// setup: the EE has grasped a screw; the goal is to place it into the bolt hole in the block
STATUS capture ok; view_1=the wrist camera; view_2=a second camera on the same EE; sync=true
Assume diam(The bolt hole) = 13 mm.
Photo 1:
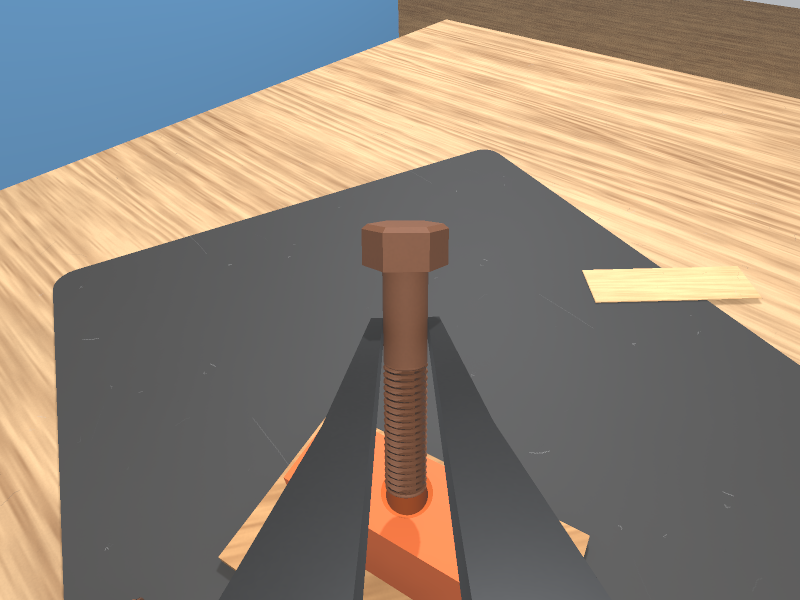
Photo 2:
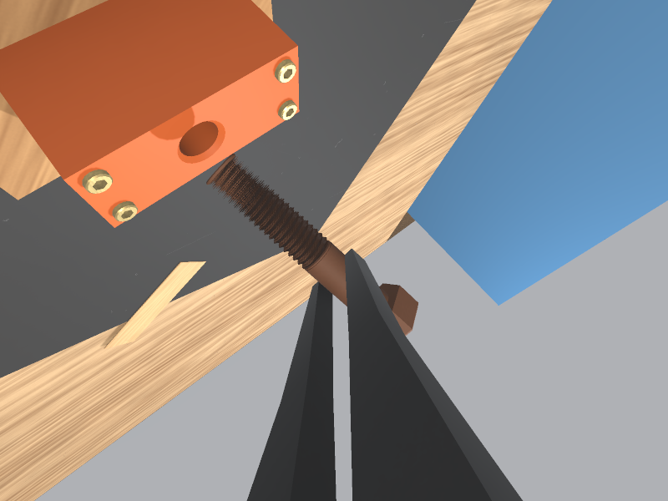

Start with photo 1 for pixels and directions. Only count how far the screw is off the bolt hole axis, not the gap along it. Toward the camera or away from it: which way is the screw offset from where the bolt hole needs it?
Toward
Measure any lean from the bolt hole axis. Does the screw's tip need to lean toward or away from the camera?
It needs to lean away from the camera.
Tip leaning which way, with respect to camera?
Toward the camera.
